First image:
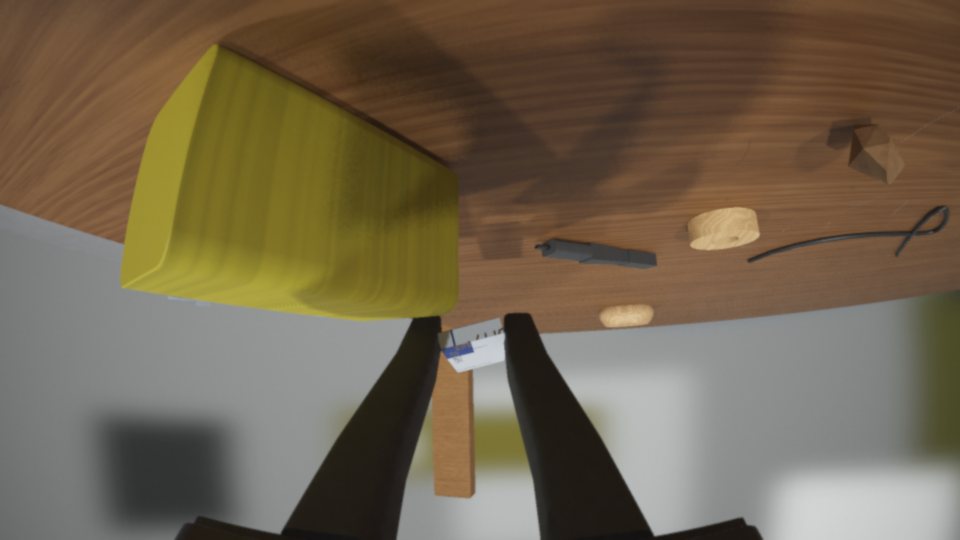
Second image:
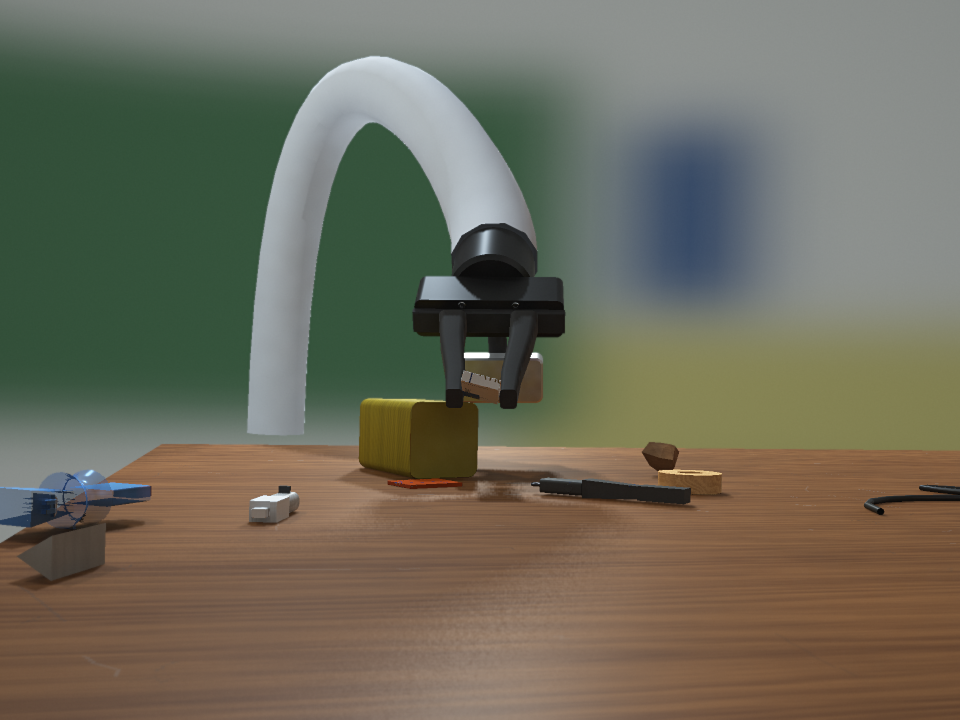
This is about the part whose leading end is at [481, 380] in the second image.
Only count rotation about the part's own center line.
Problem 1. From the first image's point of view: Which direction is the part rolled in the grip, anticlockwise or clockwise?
anticlockwise
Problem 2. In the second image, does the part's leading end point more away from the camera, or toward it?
toward
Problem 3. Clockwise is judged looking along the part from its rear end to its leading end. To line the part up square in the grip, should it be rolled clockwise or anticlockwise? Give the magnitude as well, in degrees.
clockwise, 14°
